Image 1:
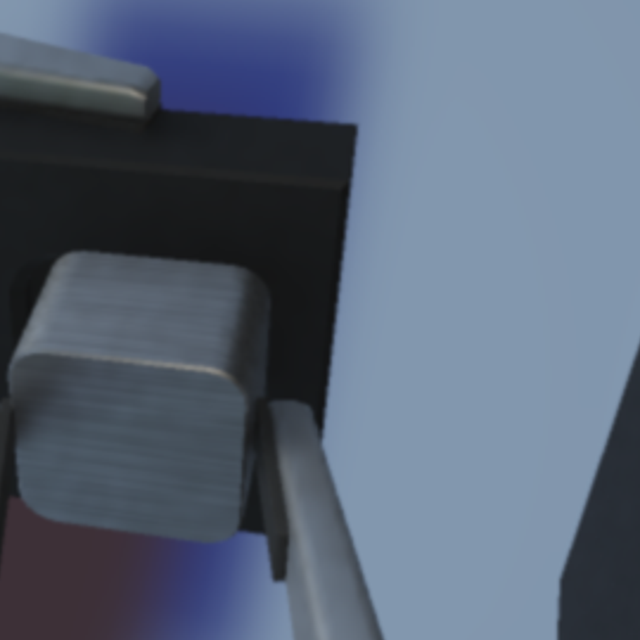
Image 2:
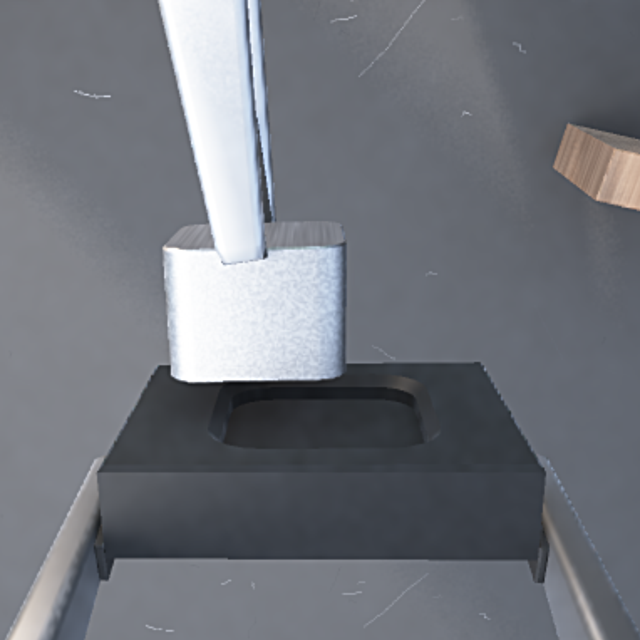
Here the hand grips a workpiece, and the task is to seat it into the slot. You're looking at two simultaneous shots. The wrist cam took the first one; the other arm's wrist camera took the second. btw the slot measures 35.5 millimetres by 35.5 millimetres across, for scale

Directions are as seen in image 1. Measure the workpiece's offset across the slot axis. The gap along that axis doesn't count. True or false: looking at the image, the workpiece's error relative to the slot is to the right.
True

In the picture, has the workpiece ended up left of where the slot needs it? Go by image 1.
No

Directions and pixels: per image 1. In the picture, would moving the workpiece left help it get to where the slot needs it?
Yes

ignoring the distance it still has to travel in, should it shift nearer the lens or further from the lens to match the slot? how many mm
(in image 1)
further from the lens, 12.0 mm
